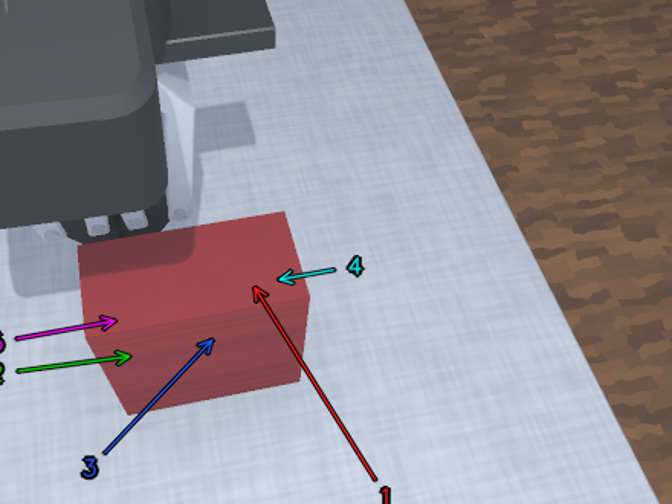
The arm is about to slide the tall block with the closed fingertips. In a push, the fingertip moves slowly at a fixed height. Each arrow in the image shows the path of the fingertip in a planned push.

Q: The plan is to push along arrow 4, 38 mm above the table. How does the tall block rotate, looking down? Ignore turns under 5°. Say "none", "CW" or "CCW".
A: none
